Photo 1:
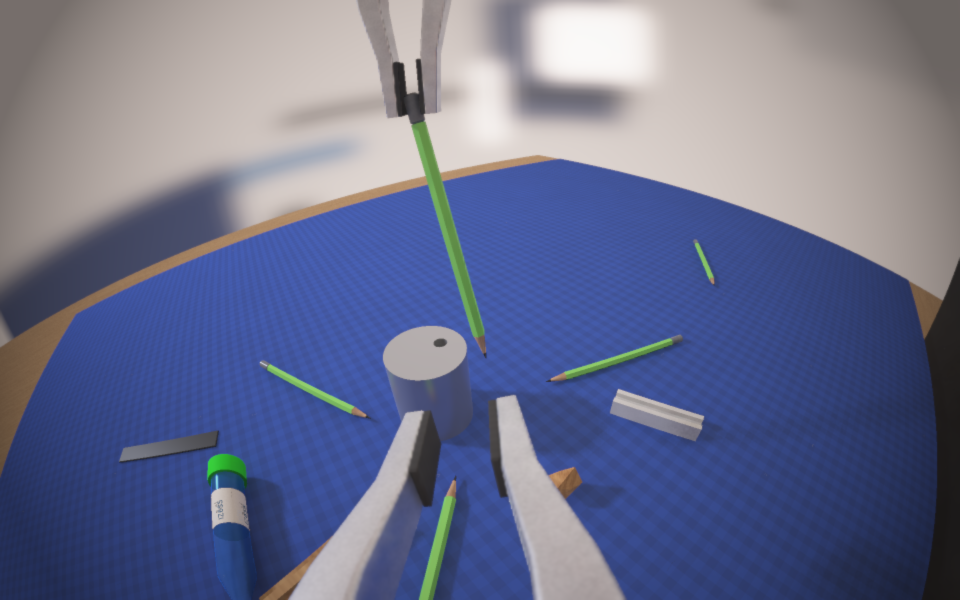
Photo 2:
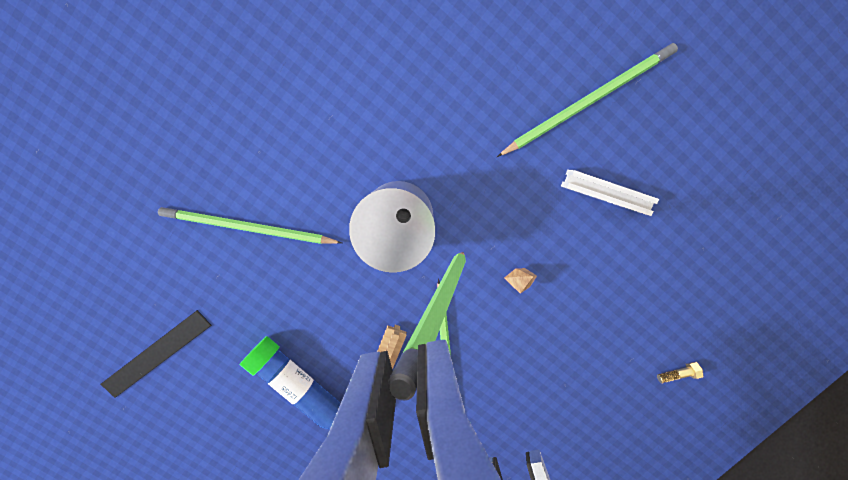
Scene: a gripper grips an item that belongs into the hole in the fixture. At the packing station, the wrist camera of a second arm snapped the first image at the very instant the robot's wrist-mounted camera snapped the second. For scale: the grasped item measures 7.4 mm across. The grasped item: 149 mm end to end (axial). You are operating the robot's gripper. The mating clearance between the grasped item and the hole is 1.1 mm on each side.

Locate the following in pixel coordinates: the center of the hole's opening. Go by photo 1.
(440, 342)
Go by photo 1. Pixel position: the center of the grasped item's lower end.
(486, 358)
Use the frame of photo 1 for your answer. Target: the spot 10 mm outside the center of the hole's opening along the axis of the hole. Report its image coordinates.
(438, 330)
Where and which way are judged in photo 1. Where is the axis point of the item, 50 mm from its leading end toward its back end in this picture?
(463, 282)
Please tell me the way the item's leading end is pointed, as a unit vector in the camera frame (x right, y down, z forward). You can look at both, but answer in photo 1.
[0.24, 0.87, 0.44]
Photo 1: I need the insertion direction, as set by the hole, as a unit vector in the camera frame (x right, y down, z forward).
[0.06, 0.85, 0.53]
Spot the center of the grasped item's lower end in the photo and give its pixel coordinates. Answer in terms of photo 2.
(463, 252)
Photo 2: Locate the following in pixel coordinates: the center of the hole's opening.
(403, 215)
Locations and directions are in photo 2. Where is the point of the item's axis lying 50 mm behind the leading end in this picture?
(452, 274)
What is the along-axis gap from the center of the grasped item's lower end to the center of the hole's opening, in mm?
11 mm
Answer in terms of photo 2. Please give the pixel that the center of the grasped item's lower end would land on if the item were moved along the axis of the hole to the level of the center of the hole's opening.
(461, 247)
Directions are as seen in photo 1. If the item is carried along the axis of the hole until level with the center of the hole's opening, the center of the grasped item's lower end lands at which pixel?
(486, 371)
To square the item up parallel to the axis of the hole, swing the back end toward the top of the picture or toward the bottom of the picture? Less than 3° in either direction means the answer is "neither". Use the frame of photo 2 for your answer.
neither
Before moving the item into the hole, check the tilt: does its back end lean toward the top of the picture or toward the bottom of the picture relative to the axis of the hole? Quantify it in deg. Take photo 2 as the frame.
Up, 2°
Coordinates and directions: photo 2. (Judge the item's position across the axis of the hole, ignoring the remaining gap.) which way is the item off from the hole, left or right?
right
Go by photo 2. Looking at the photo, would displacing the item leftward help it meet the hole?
Yes
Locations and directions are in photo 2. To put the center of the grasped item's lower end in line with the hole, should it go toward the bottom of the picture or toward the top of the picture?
Up
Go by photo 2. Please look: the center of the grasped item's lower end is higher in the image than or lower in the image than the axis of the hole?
Lower
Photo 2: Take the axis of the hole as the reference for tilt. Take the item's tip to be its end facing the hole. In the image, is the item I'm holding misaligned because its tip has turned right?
Yes
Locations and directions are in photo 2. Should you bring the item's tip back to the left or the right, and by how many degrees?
The left, 12°
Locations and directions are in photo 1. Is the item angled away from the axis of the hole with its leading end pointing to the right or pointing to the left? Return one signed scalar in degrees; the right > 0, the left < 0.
10
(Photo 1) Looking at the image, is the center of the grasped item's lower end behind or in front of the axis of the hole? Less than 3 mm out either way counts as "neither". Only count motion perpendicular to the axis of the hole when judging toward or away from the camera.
In front
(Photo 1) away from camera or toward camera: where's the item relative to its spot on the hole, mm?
toward camera, 34 mm
